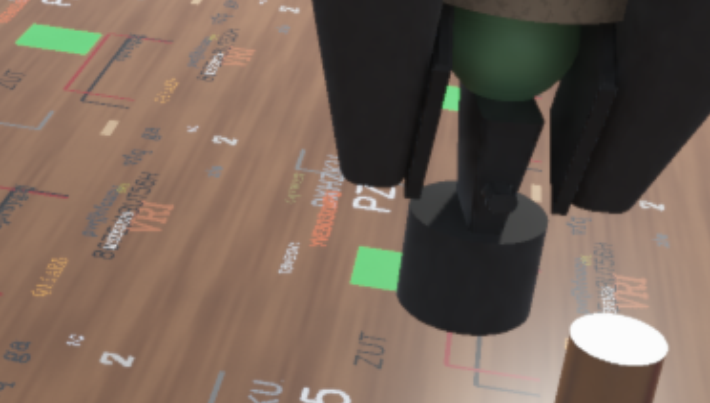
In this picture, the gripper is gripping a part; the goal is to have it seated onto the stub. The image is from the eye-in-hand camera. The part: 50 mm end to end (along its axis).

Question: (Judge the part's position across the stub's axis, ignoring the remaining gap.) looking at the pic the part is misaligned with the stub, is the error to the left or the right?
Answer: to the left

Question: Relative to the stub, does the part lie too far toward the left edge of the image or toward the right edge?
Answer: It lies too far toward the left edge.

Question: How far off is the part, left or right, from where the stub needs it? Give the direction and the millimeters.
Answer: 18.9 mm left
